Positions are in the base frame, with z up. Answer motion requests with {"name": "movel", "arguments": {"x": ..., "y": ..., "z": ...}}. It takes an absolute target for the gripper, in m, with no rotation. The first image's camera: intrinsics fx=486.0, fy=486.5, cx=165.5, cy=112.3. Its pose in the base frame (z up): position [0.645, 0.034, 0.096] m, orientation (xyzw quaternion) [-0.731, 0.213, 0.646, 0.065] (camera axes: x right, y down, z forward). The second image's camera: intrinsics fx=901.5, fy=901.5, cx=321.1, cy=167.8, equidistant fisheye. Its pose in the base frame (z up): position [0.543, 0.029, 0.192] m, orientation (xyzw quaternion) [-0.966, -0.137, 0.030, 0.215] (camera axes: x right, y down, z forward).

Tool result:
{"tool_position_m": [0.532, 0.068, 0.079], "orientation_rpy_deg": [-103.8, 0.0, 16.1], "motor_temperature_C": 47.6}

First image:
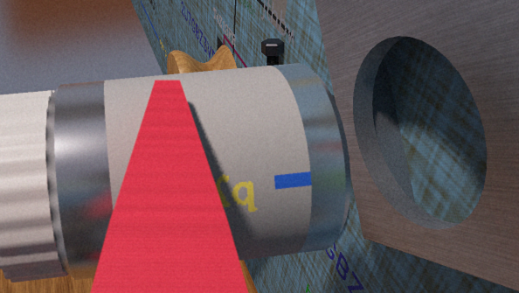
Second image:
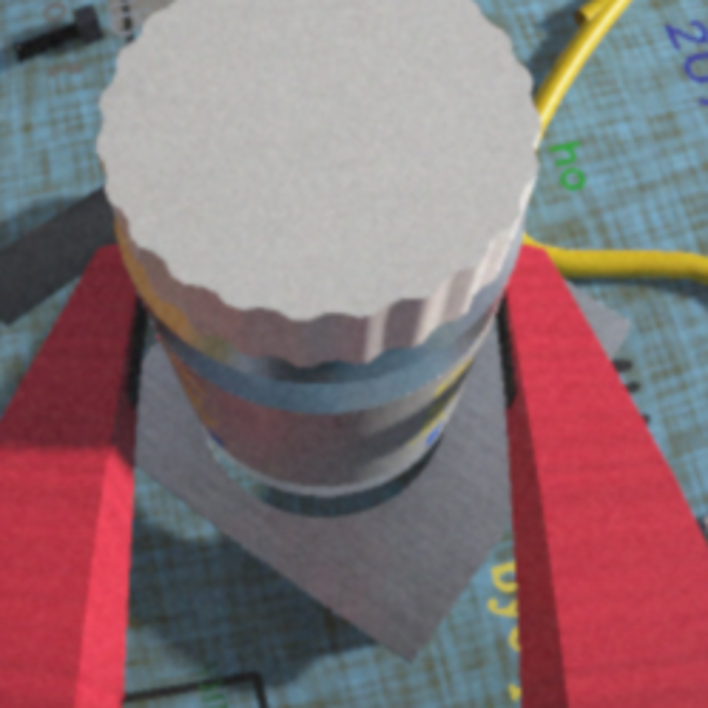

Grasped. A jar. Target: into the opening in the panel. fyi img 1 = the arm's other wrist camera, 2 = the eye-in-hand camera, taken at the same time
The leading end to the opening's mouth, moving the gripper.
{"name": "movel", "arguments": {"x": 0.532, "y": 0.068, "z": 0.052}}
